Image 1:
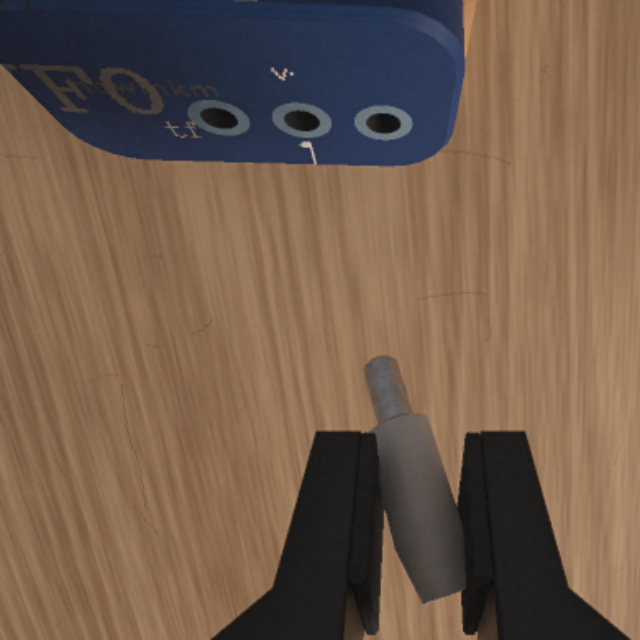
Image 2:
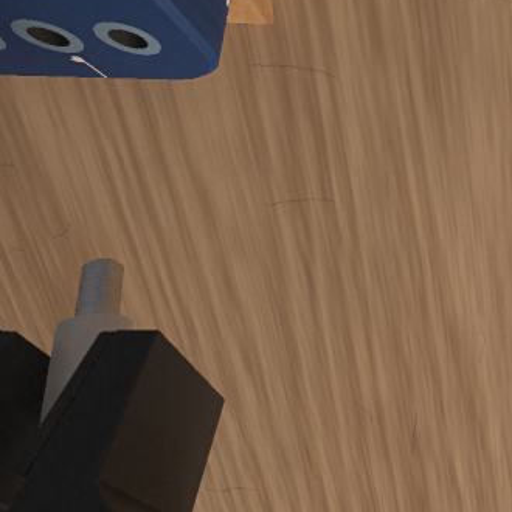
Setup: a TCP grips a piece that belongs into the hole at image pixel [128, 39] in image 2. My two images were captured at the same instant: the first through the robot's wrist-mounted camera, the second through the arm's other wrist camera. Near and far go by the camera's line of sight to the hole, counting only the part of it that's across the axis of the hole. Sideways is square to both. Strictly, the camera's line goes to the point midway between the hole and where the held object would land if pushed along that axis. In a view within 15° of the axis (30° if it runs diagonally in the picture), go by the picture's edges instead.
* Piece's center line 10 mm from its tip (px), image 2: x=96, y=320
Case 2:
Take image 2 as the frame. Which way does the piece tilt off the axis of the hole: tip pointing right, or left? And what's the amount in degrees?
4 degrees left
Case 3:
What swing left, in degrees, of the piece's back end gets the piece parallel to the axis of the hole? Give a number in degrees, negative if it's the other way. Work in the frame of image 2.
4
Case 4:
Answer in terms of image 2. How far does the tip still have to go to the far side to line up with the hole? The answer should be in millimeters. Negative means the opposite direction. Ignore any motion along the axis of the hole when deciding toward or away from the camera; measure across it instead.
-5.2
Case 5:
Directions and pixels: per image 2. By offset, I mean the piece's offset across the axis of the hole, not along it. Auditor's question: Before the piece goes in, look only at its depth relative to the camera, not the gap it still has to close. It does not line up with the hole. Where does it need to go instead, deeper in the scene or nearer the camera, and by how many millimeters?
Nearer the camera, 5.2 mm
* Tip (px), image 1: x=379, y=361
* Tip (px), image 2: x=103, y=263
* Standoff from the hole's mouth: 38.7 mm
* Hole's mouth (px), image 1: x=383, y=123
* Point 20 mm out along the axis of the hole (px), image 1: x=381, y=234
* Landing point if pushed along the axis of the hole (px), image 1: x=383, y=145
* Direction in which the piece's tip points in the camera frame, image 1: [-0.29, -0.82, 0.49]
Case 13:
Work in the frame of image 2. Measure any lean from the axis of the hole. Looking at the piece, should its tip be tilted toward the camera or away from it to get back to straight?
toward
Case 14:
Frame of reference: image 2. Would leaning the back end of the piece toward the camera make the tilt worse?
Yes
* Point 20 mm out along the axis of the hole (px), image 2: x=101, y=144
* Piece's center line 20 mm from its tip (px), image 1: x=415, y=488
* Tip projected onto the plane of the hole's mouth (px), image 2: x=151, y=59
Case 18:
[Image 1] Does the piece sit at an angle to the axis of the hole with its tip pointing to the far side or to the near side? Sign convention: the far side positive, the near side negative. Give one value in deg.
16
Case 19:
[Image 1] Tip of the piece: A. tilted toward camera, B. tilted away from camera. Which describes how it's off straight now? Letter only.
B
